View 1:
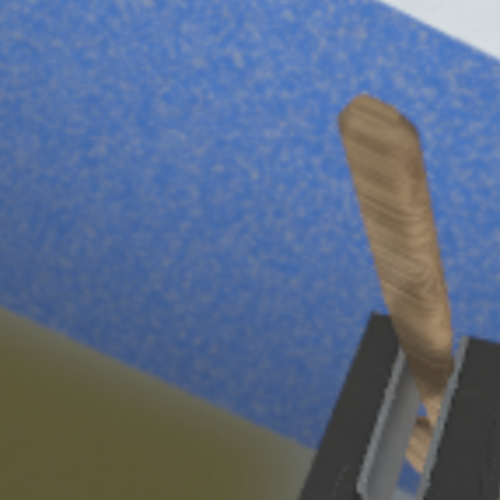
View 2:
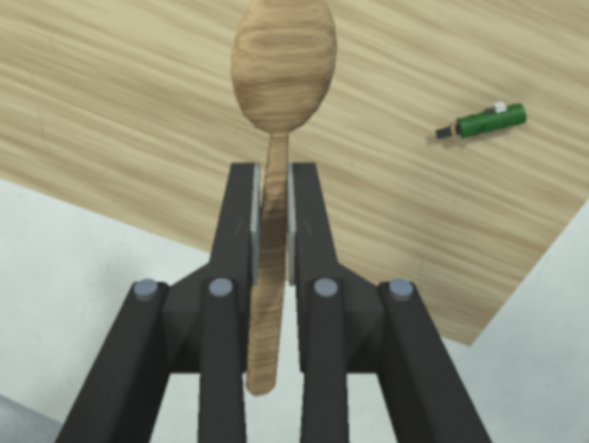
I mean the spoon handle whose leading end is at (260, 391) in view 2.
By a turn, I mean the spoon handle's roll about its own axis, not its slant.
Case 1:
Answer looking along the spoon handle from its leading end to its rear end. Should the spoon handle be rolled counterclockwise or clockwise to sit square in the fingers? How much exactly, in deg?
14 degrees counterclockwise
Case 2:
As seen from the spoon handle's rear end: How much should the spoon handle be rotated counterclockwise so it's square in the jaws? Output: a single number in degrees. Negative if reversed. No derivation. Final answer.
-14
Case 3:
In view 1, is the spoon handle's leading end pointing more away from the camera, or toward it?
toward
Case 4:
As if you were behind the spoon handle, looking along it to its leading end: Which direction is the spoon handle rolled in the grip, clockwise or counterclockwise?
counterclockwise
